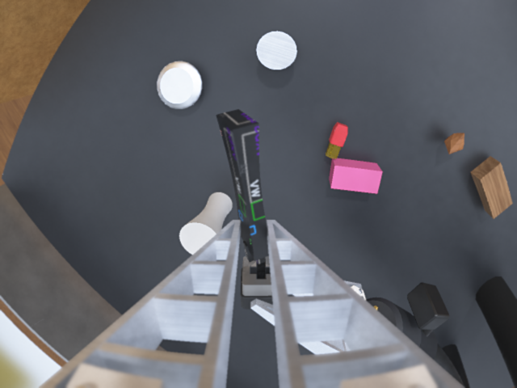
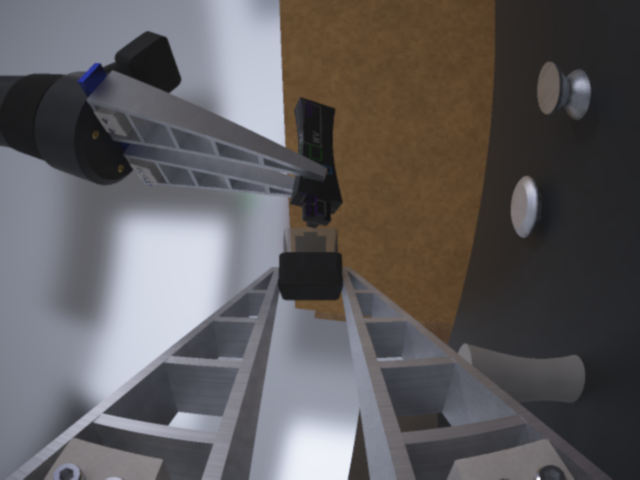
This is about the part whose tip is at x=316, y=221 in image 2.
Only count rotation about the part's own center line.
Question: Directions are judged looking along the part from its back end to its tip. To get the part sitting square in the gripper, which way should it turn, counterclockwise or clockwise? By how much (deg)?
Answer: Clockwise, 23 deg
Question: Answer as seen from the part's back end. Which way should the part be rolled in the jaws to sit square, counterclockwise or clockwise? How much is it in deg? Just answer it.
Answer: Clockwise, 23 deg
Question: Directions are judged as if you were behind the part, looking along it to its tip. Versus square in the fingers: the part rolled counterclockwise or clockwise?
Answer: Counterclockwise
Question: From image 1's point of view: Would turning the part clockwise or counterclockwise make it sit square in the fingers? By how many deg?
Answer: Clockwise, 23 deg
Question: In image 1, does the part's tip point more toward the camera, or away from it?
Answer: Away
